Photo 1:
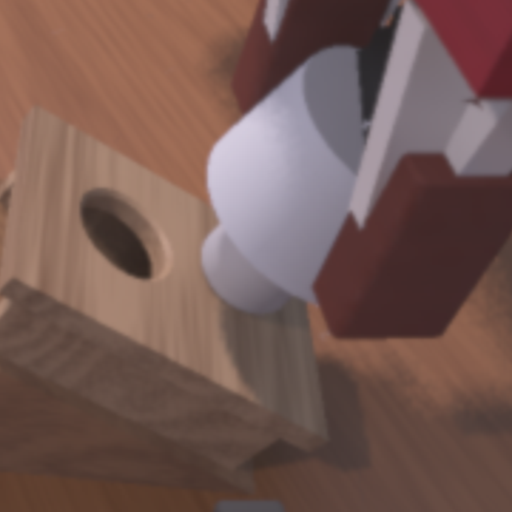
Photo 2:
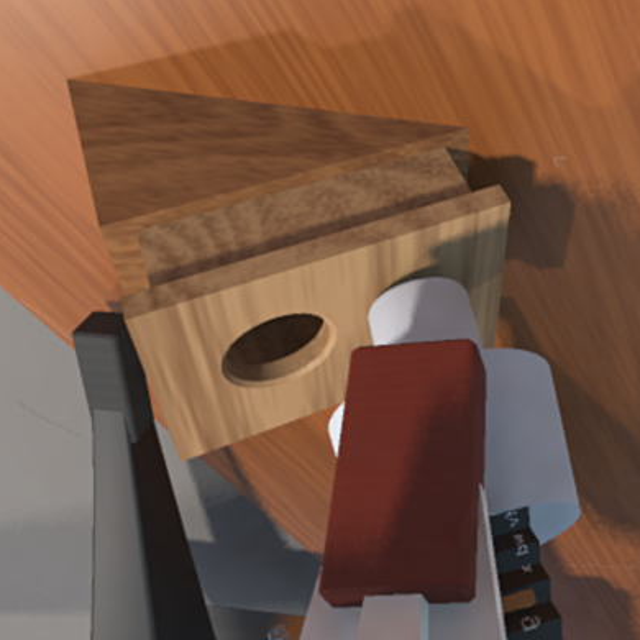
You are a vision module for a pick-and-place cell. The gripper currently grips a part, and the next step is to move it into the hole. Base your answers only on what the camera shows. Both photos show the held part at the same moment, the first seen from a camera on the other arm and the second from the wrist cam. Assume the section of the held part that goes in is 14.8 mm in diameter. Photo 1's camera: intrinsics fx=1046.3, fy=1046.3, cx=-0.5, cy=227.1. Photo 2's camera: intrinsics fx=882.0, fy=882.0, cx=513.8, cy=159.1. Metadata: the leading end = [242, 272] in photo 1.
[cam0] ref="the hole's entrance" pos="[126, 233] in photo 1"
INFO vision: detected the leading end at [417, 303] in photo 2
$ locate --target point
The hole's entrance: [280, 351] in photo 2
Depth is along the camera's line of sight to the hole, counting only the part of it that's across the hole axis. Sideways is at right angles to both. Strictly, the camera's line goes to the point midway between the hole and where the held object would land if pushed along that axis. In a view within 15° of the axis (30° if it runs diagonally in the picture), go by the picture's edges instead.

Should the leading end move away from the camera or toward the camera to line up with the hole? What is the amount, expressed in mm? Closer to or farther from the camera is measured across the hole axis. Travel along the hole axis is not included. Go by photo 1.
13 mm toward

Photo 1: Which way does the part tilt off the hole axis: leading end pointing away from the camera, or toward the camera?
away

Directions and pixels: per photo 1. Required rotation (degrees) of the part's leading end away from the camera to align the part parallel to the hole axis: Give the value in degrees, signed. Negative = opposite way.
-11

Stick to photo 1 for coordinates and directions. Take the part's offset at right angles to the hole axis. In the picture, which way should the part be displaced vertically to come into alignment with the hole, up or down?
Up

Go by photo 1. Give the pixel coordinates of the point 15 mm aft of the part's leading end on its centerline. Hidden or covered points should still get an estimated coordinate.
[302, 216]

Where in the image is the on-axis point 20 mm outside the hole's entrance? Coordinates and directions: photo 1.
[219, 143]

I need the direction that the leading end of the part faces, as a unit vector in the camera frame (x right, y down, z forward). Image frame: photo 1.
[-0.37, 0.55, 0.74]

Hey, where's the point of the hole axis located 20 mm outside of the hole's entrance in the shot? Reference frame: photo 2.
[323, 475]

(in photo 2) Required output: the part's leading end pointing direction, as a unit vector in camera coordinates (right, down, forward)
[-0.28, -0.78, 0.56]

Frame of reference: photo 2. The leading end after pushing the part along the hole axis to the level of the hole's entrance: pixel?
[413, 294]

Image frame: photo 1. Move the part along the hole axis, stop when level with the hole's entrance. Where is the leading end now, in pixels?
[234, 279]

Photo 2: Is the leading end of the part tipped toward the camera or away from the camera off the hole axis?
toward

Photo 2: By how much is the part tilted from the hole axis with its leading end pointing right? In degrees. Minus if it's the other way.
10
